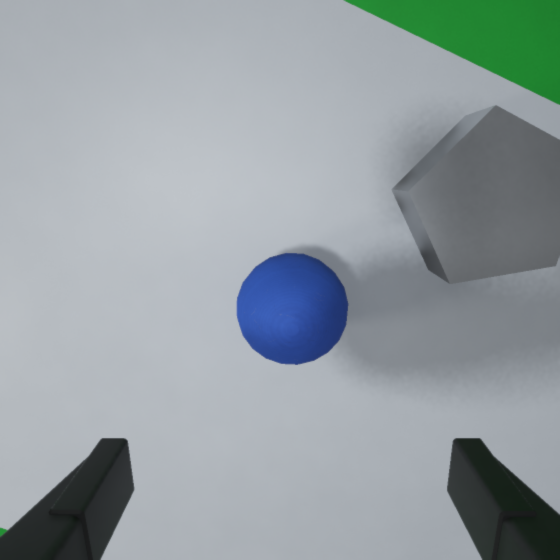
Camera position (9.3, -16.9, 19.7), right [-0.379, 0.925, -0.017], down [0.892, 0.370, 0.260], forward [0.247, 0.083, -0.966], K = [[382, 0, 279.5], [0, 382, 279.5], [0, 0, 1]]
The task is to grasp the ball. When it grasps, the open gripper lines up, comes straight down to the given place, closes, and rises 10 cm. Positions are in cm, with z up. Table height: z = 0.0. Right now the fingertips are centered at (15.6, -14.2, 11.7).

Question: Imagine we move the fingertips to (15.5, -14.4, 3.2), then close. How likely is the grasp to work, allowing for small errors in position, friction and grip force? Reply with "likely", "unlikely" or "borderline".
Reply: likely

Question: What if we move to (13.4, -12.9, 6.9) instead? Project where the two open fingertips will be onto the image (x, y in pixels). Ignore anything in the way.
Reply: (236, 332) and (458, 331)

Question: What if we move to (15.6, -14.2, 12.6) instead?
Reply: (116, 494) and (465, 494)

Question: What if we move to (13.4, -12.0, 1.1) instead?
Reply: (267, 293) and (423, 292)
